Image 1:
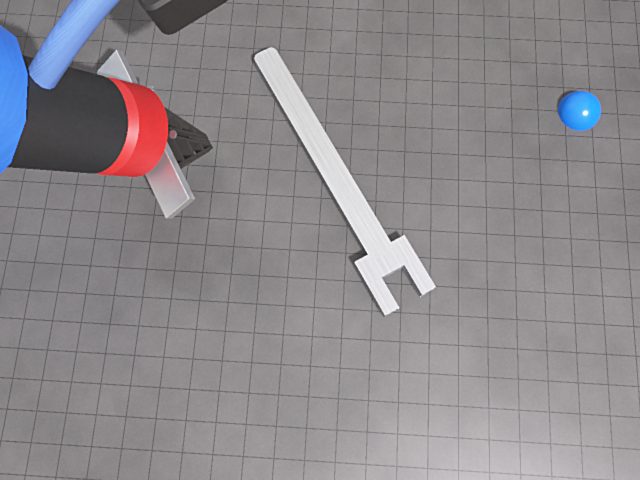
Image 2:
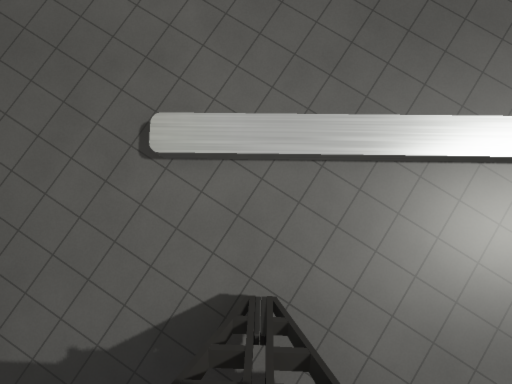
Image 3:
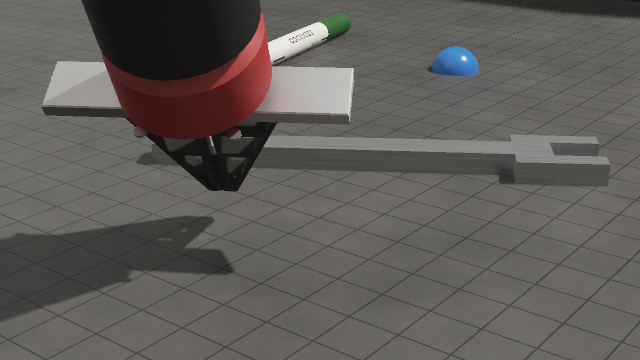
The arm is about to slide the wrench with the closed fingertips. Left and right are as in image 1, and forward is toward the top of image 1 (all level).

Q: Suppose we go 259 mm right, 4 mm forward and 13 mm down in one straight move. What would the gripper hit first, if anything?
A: The wrench
